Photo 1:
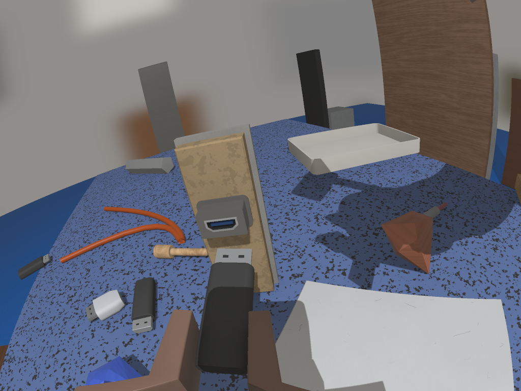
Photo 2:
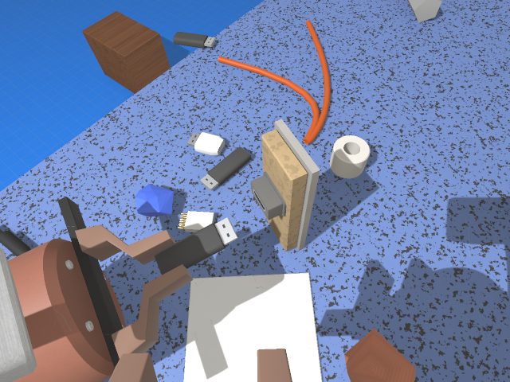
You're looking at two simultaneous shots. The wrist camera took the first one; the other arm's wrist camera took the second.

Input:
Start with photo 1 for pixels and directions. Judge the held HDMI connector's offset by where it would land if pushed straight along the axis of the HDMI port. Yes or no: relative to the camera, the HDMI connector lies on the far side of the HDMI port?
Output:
No

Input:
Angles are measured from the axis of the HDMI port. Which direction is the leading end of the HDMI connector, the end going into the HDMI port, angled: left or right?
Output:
left

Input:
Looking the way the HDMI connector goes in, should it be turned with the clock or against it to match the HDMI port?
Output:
Against it

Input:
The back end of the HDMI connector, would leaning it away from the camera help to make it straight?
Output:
No

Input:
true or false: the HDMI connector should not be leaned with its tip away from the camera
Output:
false

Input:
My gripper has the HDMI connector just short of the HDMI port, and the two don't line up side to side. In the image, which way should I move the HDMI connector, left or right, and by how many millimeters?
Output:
Left, 8.5 mm

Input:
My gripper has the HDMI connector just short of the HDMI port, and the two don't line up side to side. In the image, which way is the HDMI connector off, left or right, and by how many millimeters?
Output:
Right, 8.5 mm

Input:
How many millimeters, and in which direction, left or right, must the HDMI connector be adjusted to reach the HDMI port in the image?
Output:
8.5 mm, left
